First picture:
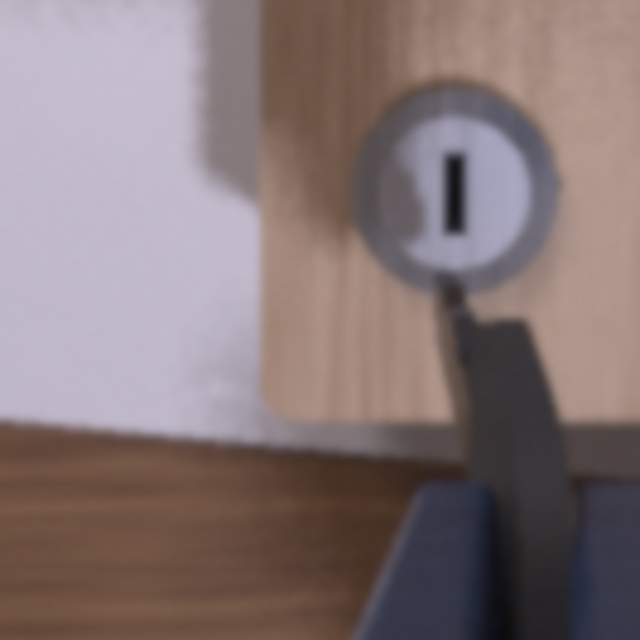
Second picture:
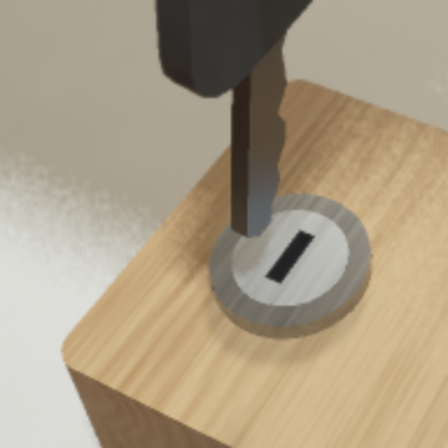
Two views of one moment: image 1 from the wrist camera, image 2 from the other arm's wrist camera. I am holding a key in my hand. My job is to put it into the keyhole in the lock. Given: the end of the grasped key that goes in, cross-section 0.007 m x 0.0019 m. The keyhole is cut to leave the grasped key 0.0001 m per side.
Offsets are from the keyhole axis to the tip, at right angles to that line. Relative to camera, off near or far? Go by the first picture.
Far

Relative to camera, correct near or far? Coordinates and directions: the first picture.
Near

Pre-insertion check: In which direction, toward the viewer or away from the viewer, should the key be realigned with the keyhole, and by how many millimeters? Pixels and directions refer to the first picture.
Toward the viewer, 3.9 mm

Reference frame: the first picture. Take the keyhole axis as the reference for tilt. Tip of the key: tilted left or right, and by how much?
Left by 10°

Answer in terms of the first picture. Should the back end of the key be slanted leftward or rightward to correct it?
It should be slanted leftward.

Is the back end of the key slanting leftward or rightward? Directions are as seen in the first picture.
It slants rightward.
